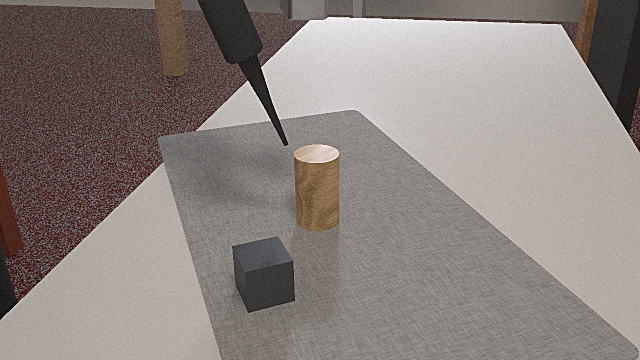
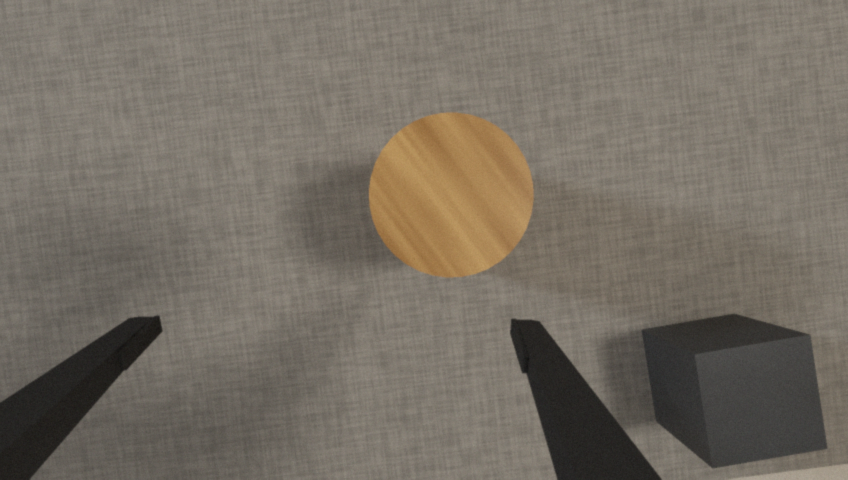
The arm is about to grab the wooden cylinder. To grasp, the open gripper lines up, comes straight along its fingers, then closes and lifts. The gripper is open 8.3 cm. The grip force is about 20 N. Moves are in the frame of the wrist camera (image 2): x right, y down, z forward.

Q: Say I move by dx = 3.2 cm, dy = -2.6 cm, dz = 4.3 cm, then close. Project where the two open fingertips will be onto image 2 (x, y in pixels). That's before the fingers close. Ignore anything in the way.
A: (329, 220) and (583, 222)

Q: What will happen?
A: It's held firmly, and lifts cleanly.

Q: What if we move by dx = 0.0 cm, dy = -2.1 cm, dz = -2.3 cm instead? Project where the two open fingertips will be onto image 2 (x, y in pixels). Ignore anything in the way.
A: (94, 233) and (532, 237)

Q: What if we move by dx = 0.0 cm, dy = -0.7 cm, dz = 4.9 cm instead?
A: (239, 278) and (483, 280)
